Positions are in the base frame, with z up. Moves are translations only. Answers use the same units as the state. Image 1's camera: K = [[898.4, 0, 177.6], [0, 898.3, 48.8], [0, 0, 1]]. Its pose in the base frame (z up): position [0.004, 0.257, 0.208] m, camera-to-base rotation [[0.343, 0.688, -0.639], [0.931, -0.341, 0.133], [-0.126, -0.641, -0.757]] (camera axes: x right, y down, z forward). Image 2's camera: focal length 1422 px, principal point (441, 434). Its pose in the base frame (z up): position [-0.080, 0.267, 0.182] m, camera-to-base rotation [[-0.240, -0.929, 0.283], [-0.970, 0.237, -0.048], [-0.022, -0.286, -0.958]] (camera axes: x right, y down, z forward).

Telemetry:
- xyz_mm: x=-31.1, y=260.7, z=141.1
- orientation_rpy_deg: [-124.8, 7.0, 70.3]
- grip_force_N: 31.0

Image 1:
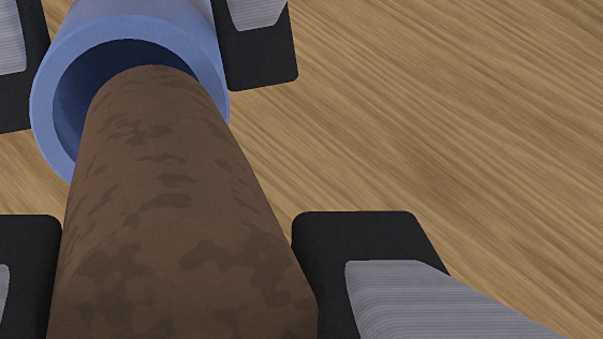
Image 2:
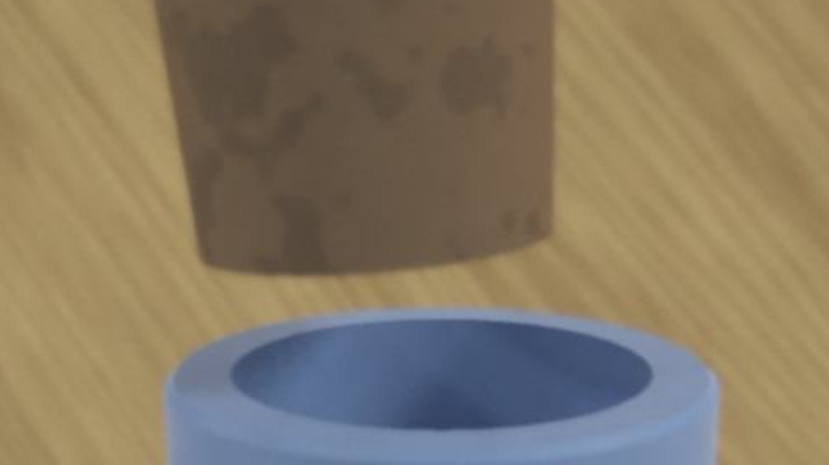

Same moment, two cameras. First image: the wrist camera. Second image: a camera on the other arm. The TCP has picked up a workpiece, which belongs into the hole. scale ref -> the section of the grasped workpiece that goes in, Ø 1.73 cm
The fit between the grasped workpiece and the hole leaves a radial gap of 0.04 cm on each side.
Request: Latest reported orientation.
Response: [-124.8, 7.0, 70.3]

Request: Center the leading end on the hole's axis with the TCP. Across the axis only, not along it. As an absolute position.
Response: x=-32.1, y=258.1, z=141.5

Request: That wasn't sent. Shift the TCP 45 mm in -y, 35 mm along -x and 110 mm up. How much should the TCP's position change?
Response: x=-35.0, y=-45.0, z=110.0
